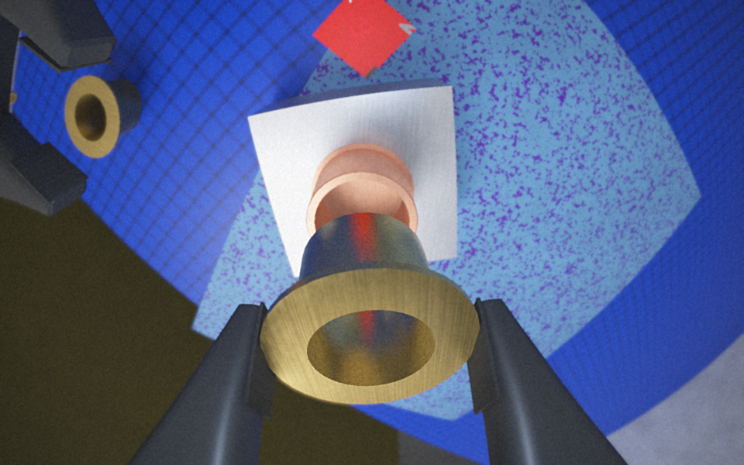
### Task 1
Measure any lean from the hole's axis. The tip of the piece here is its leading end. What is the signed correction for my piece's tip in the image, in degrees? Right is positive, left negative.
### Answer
3°
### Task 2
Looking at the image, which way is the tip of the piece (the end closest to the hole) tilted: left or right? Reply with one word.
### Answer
left
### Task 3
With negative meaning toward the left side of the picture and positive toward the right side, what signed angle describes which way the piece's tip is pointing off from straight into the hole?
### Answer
-3°
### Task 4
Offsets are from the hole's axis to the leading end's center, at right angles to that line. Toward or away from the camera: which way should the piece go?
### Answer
Away from the camera
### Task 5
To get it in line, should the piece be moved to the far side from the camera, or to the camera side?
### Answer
To the far side from the camera, 3.9 mm.
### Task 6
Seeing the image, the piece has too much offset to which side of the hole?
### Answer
The right
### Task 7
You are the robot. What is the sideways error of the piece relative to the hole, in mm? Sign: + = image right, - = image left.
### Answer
+0.7 mm
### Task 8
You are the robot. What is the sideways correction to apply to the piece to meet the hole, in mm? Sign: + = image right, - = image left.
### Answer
-0.7 mm
